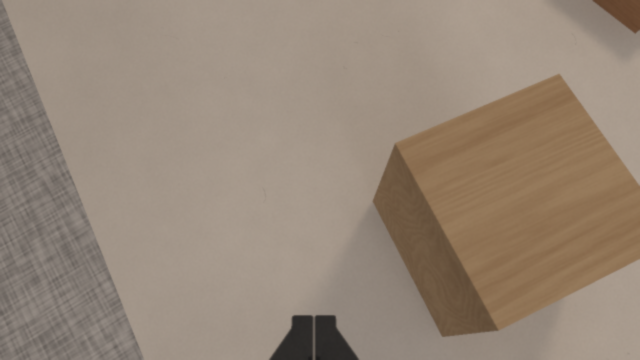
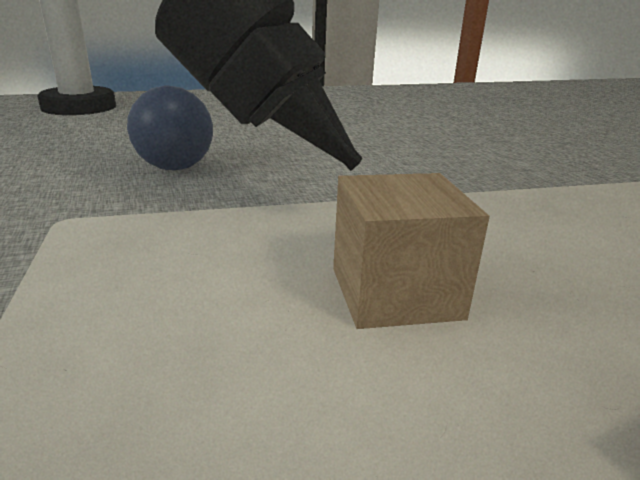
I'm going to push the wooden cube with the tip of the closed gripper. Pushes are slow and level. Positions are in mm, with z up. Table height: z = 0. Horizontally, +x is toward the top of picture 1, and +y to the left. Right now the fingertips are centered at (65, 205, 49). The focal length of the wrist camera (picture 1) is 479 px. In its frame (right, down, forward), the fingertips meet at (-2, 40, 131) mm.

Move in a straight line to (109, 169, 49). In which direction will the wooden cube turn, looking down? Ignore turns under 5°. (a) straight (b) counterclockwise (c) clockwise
c
